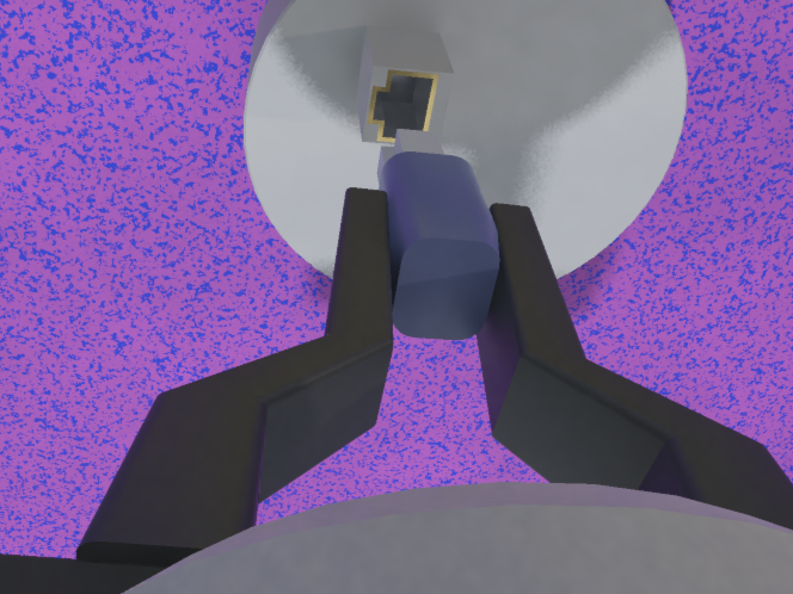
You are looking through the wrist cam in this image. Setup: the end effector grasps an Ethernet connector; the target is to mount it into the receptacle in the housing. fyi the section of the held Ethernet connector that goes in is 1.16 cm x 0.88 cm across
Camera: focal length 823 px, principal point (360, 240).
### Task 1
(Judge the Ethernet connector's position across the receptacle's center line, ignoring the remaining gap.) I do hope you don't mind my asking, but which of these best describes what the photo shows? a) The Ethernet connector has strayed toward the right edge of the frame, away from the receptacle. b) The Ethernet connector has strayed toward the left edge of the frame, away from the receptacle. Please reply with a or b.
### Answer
b

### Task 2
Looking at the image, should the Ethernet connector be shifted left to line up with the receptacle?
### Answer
No

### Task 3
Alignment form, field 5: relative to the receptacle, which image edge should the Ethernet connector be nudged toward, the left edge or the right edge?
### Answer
Right edge

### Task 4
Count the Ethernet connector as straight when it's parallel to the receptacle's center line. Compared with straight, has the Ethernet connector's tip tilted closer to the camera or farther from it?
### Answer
Farther from the camera.

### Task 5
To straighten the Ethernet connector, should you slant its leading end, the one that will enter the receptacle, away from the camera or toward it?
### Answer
toward

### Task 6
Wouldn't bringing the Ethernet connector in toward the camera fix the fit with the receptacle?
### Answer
Yes
